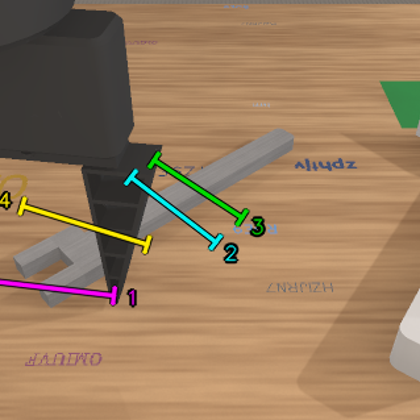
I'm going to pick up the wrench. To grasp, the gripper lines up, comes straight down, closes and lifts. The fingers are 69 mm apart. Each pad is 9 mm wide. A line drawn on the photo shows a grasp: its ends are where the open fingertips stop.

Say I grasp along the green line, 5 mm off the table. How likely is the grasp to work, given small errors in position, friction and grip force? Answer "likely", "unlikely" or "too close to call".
likely
